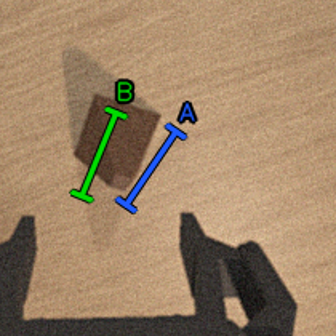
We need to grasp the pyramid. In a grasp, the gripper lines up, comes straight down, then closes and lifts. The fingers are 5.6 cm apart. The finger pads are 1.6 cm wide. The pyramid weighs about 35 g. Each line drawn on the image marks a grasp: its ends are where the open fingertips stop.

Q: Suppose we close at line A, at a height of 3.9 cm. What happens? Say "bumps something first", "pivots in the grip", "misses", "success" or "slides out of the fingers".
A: slides out of the fingers
